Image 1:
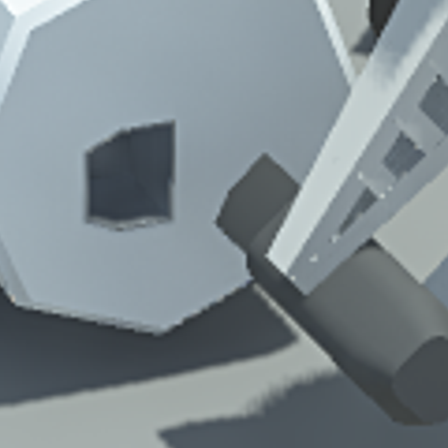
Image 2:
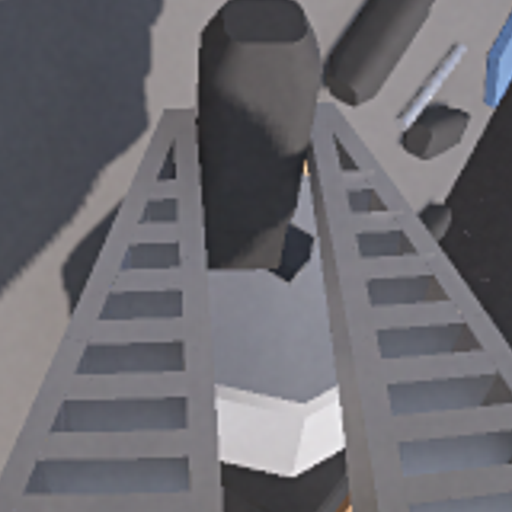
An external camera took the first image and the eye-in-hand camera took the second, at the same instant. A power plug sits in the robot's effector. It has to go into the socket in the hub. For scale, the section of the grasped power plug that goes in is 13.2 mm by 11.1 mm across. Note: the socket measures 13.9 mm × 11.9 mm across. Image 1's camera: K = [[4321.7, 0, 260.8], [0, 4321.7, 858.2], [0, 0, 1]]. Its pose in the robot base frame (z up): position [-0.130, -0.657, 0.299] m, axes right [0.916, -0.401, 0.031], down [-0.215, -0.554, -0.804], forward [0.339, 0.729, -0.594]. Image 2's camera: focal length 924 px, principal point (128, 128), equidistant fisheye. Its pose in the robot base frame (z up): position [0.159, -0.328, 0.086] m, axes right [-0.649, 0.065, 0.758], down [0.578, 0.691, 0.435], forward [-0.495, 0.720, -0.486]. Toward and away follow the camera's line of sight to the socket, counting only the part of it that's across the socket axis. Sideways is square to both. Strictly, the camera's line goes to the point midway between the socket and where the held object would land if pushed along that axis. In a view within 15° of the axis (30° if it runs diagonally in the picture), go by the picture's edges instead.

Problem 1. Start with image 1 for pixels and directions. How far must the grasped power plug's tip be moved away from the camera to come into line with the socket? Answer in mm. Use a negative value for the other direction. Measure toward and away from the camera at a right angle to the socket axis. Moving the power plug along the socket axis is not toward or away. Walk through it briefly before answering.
Image 1: tip at (264, 212), socket at (129, 178)
Image 2: tip at (237, 244), socket at (276, 244)
Let g be the gap along the axis, d the offset away from image 1's camera, and s the offset to the right in image 1
s ≈ 10.4 mm
In image 1 it looks 14.8 mm out along the axis: 0.57 g + 0.82 d - 0.01 s = 14.8
In image 2 it looks -6.8 mm across the axis (right is positive): -0.99 d + 0.12 s = -6.8
Solving: g = 14.5 mm, d = 8.1 mm
=> -8.1
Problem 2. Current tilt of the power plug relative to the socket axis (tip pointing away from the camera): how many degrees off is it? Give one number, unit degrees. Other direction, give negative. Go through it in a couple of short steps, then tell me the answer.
If it were straight, the power plug would be seen about 37° from end-on
It's seen about 34° from end-on
Its rear end leans 37 - 34 = 3° toward the camera, so its tip points away from the camera
=> 3
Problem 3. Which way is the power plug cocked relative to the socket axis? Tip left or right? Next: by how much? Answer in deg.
Left, 2 deg
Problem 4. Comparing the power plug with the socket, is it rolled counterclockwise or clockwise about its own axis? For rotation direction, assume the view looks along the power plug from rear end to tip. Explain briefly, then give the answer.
Across its tip, its midline runs from (234, 243) to (294, 181)
Matched to the socket, that would run from (225, 219) to (303, 205)
So it's rolled about 41° counterclockwise
=> Counterclockwise
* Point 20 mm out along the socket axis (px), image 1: (188, 247)
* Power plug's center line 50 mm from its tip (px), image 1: (429, 374)
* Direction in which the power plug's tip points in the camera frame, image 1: [-0.40, -0.51, 0.76]
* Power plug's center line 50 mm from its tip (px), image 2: (263, 29)
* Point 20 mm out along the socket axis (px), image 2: (283, 177)
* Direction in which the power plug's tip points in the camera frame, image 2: [0.02, 0.66, 0.75]
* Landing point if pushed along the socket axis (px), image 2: (235, 289)
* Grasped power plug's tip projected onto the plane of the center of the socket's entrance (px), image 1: (221, 164)
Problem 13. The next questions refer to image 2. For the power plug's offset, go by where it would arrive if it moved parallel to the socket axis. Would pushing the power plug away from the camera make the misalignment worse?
No
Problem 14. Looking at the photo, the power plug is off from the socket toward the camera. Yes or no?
Yes
